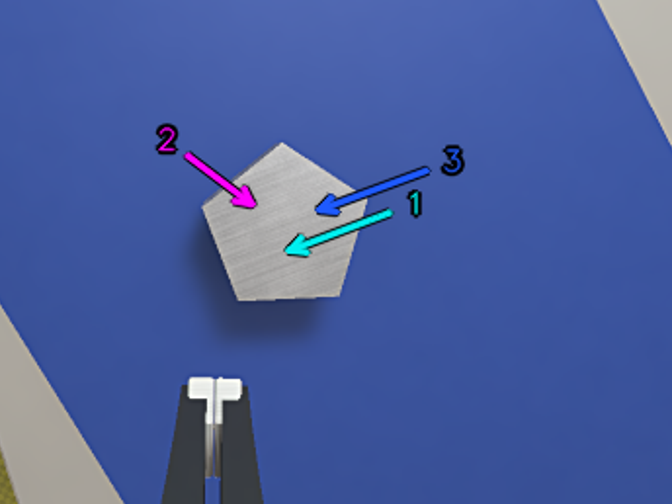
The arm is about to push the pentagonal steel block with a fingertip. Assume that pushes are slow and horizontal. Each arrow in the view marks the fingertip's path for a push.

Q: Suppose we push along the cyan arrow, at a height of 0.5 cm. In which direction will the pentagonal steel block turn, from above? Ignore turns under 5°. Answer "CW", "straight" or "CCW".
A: CW
